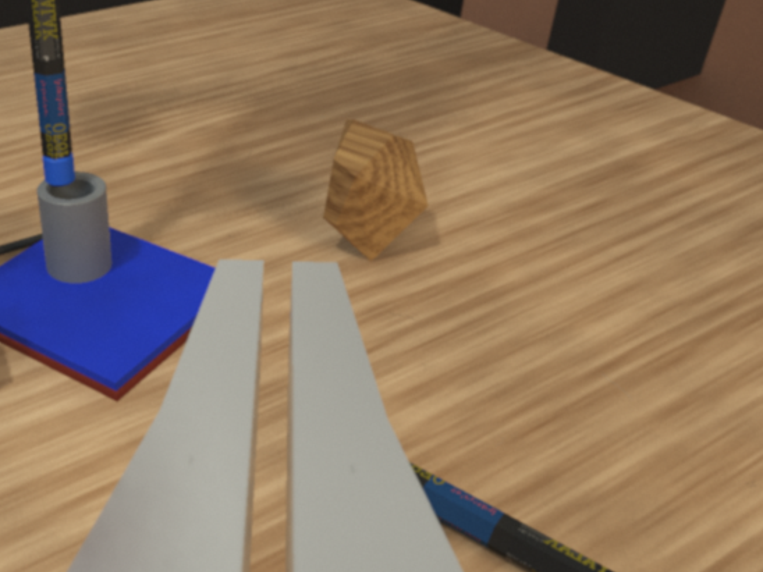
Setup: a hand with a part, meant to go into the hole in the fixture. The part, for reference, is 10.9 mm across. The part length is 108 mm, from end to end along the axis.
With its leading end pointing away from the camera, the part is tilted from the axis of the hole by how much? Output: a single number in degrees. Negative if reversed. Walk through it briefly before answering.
If it were straight, the part would be seen about 62° from end-on
It's seen about 64° from end-on
Its rear end leans 64 - 62 = 2° away from the camera, so its leading end points towards the camera
Answer: -2

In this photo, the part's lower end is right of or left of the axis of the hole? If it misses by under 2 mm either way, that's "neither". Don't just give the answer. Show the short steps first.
Leading end at (60,180), hole at (71,186)
Gap along the axis ≈ 2.0 mm
Pushed straight in, it lands at (60,185)
Its miss has a component of 10.6 px left
Scale that way ≈ 2.81 px/mm
Offset = 10.6 / 2.81 = 3.8 mm
Answer: left

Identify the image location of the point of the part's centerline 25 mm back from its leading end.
(53,114)

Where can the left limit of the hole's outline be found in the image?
(48,188)

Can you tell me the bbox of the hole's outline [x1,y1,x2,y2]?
[48, 176, 94, 197]

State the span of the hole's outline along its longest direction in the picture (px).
45

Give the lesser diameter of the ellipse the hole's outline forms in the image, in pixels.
21

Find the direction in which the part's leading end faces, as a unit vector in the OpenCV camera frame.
[0.00, 0.83, 0.55]

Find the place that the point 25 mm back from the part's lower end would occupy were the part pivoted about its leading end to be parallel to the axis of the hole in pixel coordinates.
(53,115)

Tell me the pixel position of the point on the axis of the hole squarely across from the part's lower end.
(71,181)
